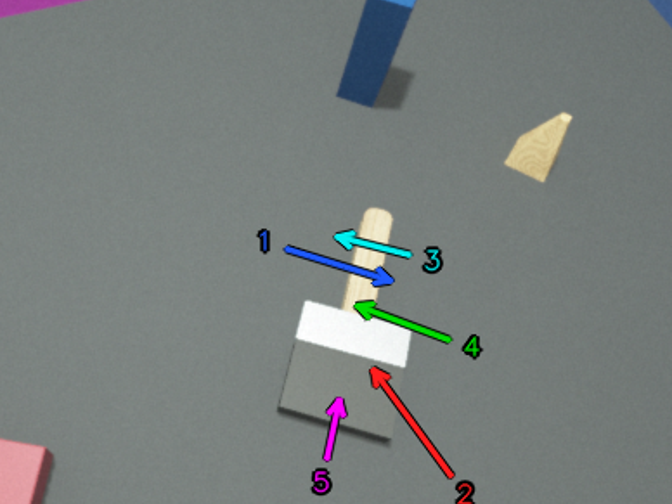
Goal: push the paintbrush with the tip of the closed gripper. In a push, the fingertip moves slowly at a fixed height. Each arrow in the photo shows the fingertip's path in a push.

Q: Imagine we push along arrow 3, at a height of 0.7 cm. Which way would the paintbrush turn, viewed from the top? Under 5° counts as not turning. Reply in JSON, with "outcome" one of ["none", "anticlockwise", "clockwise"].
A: {"outcome": "anticlockwise"}
